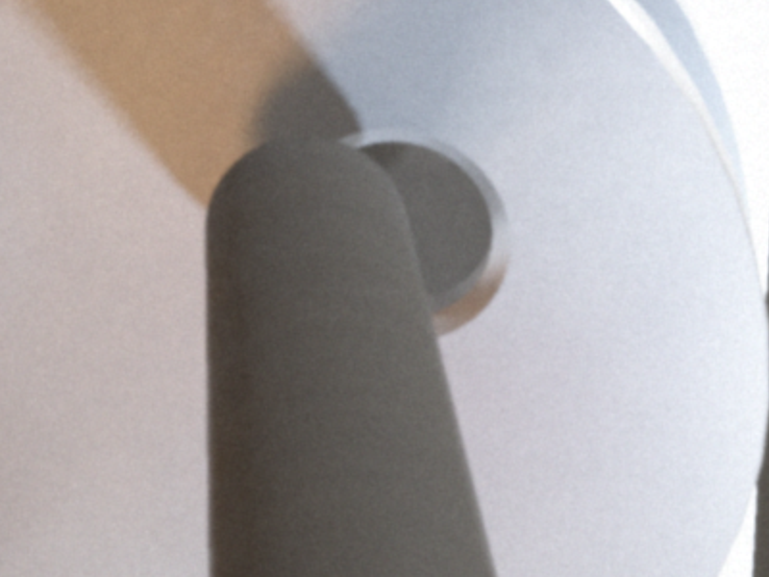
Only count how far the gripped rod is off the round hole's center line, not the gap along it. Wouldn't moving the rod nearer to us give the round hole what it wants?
No
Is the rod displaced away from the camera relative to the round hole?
No
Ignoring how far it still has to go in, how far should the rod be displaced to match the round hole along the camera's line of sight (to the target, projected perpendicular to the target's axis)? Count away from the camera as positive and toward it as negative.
+2 mm
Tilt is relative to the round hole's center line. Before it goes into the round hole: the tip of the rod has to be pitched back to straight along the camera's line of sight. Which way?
Toward the lens
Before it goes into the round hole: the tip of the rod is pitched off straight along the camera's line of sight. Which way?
Away from the lens
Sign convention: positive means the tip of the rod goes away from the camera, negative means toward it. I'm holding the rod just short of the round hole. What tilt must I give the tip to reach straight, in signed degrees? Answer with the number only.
-4
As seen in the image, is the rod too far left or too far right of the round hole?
Too far left
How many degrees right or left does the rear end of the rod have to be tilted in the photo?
10° left.
